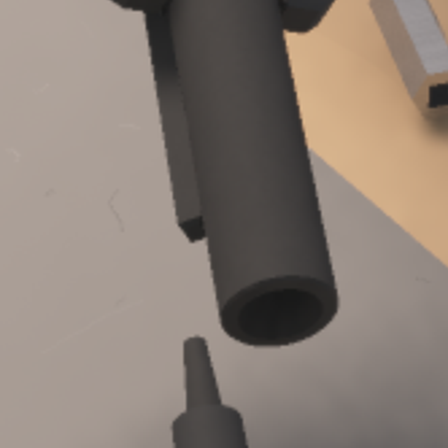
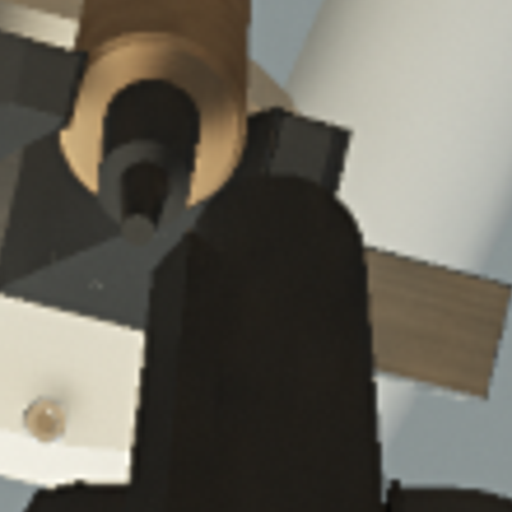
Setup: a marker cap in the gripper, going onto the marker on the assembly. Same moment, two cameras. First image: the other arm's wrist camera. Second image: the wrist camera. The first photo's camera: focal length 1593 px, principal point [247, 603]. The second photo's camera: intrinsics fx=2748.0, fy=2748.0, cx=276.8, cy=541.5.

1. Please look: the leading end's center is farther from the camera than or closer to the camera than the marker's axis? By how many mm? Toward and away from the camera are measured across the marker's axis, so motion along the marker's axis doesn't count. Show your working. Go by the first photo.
The first photo: leading end at [280, 314], marker at [194, 343]
The second photo: leading end at [276, 257], marker at [138, 230]
Let g be the gap along the axis, d the offset away from the first photo's camera, and s the offset to the right in the first photo
s ≈ 7.8 mm
In the first photo it looks 1.3 mm out along the axis: 0.84 g - 0.54 d + 0.02 s = 1.3
In the second photo it looks 0.4 mm out along the axis: 0.35 g - 0.9 d + 0.27 s = 0.4
Solving: g = 3.4 mm, d = 3.2 mm
Answer: Farther, 3.2 mm

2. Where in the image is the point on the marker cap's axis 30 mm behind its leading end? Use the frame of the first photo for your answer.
[232, 56]

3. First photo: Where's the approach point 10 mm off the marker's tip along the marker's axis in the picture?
[179, 248]

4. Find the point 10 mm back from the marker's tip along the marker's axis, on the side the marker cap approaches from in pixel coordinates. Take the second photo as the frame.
[129, 291]

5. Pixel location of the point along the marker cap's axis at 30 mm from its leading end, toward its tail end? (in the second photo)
[274, 466]

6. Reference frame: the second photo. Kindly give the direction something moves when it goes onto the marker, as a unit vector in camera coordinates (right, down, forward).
[0.00, -0.45, 0.89]

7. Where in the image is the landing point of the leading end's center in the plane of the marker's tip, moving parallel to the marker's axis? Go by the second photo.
[276, 237]

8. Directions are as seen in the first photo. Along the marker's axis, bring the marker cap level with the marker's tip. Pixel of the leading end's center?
[286, 347]

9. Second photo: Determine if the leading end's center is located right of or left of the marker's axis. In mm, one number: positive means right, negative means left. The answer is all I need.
8.4

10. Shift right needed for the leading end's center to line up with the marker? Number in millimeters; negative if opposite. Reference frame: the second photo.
-8.4
